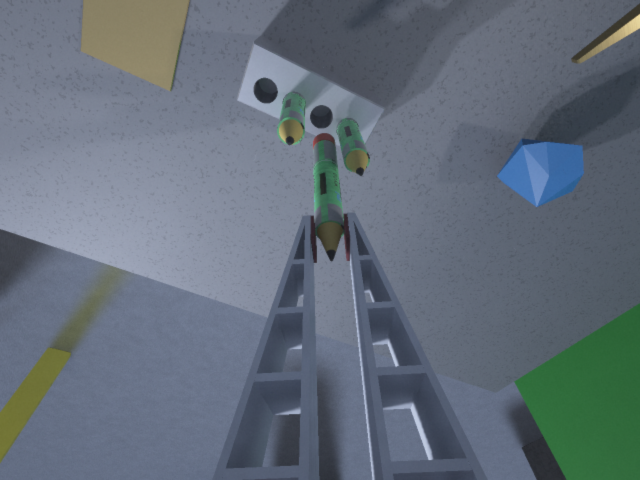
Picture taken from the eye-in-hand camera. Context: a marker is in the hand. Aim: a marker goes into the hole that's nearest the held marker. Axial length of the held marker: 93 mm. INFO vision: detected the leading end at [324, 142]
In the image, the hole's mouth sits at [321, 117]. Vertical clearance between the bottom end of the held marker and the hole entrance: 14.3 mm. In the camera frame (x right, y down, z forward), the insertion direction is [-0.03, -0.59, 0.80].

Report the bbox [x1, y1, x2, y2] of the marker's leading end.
[314, 133, 333, 150]
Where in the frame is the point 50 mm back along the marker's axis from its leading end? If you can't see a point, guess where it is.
[327, 194]
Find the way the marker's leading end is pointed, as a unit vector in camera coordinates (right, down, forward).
[-0.03, -0.73, 0.68]
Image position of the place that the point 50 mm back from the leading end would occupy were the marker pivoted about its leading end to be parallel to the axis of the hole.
[328, 178]
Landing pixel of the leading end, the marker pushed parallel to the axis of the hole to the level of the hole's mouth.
[323, 134]
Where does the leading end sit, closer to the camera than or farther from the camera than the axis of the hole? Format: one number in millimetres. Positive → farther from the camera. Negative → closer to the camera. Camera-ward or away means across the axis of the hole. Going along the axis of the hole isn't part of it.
11
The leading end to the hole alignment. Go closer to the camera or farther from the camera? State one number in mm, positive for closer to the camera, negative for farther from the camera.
11
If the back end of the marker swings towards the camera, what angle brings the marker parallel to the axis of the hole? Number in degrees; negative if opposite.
10
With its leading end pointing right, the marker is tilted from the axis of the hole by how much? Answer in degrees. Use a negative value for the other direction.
1
